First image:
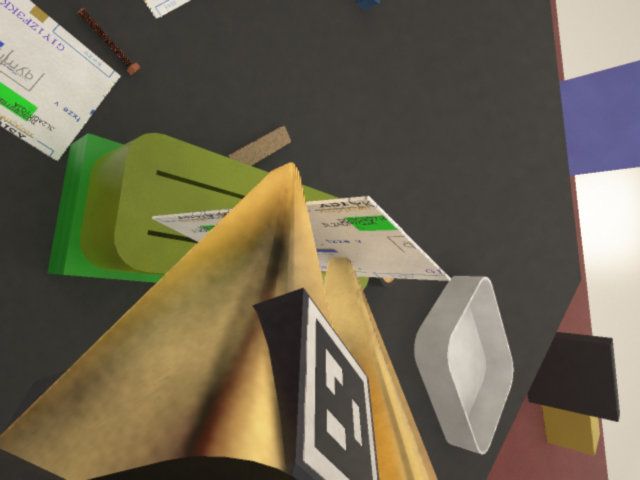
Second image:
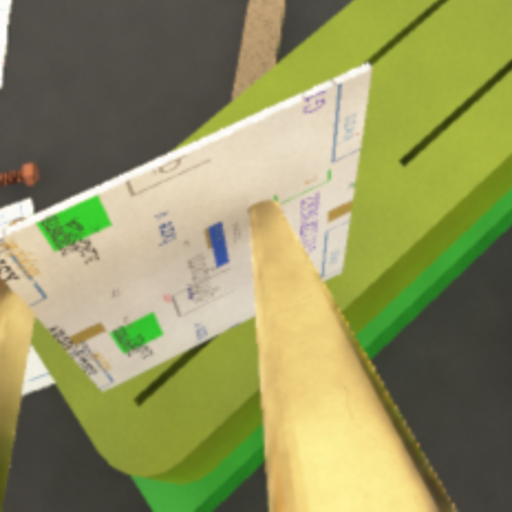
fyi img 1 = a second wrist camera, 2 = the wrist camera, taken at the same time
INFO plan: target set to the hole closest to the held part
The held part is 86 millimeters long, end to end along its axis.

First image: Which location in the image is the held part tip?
(211,247)
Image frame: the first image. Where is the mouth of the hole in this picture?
(213,243)
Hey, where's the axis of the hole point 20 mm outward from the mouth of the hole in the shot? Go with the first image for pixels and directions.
(242,242)
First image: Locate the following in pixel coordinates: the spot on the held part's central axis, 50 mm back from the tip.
(310,246)
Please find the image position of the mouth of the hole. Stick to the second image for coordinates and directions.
(237,311)
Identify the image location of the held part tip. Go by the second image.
(224,328)
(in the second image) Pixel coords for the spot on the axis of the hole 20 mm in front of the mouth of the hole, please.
(223,290)
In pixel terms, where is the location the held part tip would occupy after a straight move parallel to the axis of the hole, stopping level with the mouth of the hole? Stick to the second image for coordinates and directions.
(228,333)
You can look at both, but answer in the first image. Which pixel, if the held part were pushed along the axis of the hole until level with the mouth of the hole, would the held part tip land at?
(203,247)
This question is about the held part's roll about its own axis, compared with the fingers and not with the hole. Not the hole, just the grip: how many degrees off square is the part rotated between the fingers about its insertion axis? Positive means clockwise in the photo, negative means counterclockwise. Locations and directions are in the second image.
-22°
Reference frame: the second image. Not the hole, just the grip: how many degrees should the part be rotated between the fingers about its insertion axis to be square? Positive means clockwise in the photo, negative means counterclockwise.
22°
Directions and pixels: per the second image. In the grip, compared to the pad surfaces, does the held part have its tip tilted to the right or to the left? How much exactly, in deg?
0 deg
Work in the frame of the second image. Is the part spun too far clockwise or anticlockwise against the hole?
clockwise
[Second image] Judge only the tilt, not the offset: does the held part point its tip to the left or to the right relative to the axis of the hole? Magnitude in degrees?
left, 5 deg
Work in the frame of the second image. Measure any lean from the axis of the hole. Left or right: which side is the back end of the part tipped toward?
Right
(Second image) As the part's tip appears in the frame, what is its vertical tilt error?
Tip tilted down
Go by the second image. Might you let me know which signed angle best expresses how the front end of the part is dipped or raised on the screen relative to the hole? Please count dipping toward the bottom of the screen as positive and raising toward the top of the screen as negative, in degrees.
+4°
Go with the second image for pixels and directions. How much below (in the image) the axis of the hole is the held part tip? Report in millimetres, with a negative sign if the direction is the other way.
+4
